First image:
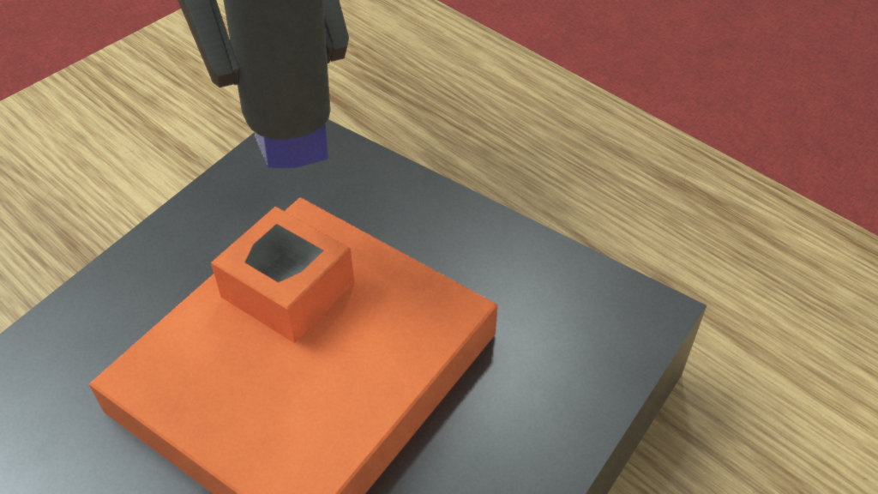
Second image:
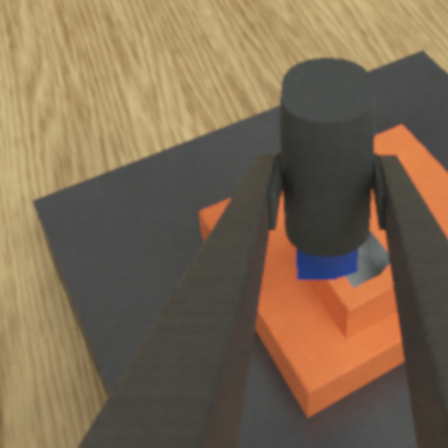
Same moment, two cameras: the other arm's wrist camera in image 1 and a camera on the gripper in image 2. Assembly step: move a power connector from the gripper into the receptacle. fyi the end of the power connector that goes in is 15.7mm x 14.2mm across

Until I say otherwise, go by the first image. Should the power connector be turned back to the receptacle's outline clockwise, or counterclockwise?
counterclockwise

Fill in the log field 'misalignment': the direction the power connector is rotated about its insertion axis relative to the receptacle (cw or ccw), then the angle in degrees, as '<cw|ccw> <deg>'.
cw 31

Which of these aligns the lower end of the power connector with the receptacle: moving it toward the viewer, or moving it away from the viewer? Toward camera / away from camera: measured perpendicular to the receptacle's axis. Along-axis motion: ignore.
toward

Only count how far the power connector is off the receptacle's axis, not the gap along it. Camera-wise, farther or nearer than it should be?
Farther

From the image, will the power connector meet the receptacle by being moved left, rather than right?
Yes

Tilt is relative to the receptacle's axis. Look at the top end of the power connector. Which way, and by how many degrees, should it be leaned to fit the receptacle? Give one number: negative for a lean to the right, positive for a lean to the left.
+2°

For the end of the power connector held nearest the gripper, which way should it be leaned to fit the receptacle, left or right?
left

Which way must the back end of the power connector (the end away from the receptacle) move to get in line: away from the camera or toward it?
Away from the camera
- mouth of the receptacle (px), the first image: (280, 254)
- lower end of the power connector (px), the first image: (289, 146)
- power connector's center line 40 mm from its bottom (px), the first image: (274, 8)
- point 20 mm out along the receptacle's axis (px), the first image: (269, 198)
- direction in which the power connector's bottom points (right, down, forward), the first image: [-0.04, 0.64, 0.77]
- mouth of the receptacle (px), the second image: (360, 255)
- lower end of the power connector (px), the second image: (327, 253)
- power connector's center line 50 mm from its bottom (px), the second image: (327, 96)
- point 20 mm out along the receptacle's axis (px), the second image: (364, 208)
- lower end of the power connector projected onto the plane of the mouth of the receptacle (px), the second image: (325, 301)
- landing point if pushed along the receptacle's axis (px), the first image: (299, 204)

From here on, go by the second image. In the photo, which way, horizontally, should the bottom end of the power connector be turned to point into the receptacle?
Left

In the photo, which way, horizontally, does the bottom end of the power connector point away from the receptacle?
Right

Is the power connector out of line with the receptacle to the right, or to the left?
left
